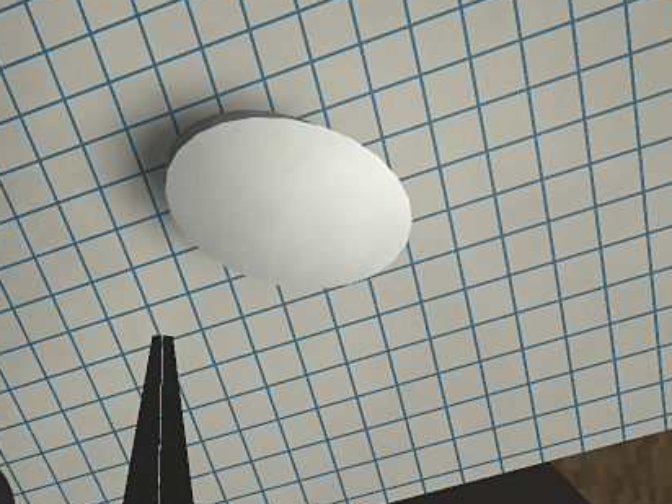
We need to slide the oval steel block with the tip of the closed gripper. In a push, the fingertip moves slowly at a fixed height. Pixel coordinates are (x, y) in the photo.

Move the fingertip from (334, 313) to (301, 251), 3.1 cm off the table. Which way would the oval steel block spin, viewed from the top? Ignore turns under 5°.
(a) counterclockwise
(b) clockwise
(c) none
c
